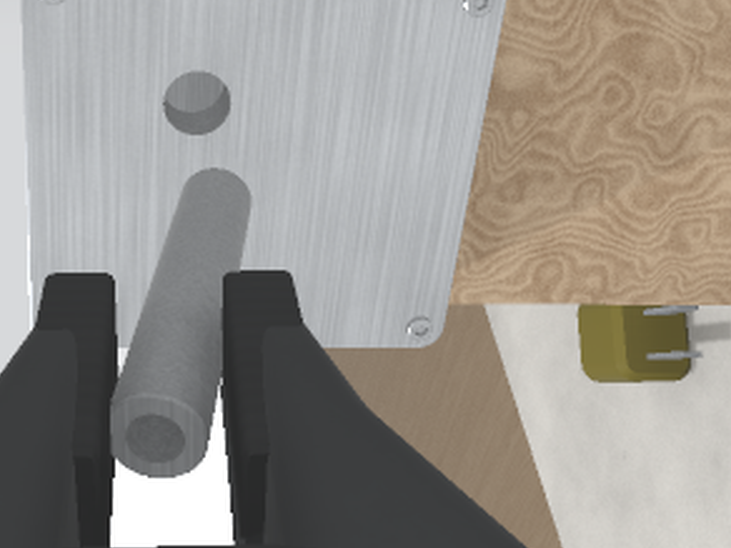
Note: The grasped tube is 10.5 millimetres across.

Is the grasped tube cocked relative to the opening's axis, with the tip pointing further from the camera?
yes

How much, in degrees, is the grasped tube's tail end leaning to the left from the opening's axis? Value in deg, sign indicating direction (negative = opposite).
11.6

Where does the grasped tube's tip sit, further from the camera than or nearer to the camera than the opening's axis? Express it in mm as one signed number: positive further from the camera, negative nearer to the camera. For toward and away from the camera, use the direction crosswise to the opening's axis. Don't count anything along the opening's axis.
0.3

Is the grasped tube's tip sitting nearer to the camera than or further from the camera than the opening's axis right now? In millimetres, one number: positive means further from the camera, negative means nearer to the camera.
0.3
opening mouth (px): (197, 103)
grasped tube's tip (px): (216, 200)
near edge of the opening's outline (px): (189, 72)
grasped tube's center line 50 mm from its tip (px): (162, 412)
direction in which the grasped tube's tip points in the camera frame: [0.14, -0.44, 0.89]
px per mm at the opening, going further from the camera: 5.1
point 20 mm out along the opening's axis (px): (207, 145)
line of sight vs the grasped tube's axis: 26.1°
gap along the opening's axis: 40.6 mm
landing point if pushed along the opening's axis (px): (194, 105)
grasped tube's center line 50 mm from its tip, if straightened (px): (264, 414)
